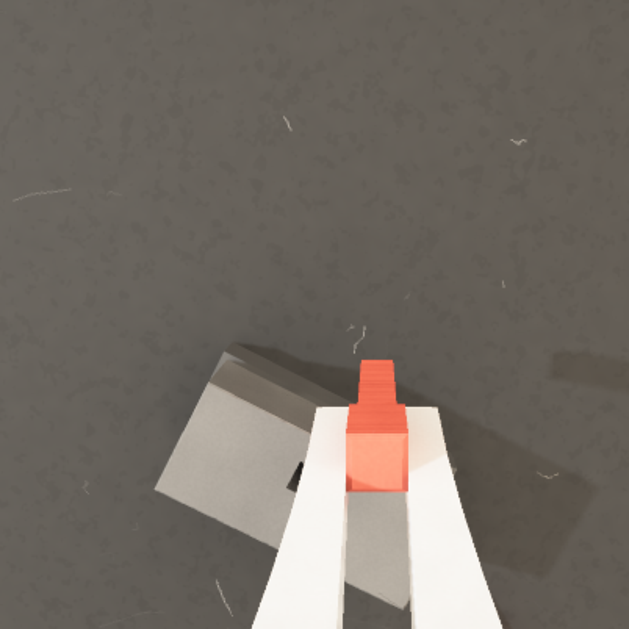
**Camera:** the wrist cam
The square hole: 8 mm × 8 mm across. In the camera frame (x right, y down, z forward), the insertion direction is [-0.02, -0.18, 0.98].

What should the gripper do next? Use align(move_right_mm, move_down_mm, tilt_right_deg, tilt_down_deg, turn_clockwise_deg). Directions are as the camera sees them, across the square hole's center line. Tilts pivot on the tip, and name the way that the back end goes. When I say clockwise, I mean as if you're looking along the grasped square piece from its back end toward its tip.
align(-17.5, 29.3, 1, -2, 28)
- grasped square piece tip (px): (377, 374)
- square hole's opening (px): (307, 481)
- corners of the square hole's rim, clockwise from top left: (300, 460), (328, 475), (314, 501), (286, 488)
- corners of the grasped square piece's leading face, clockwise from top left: (361, 359), (392, 359), (392, 390), (361, 390)
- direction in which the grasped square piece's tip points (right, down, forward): [0.00, -0.22, 0.98]
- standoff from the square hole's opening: 9.5 mm
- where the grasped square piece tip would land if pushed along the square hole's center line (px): (376, 367)
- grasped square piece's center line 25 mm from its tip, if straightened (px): (379, 398)
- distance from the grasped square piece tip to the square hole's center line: 34.1 mm
